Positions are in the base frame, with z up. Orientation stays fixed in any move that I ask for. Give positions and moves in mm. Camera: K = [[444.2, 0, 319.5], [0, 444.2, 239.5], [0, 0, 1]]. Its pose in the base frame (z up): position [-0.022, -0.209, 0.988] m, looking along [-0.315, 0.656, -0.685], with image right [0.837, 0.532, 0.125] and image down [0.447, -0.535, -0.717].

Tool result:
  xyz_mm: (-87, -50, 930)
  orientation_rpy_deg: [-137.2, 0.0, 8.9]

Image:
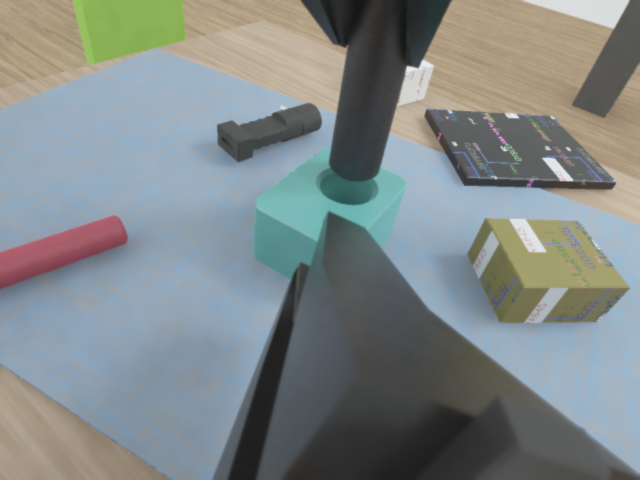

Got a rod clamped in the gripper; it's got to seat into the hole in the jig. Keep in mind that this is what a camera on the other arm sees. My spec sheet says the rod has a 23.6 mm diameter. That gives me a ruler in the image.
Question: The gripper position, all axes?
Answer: (-87, -50, 930)
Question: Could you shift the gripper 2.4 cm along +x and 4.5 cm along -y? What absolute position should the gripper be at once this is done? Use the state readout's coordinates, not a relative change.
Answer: (-63, -95, 930)
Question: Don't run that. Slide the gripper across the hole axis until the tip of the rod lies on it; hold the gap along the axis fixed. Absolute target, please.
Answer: (-86, -56, 930)
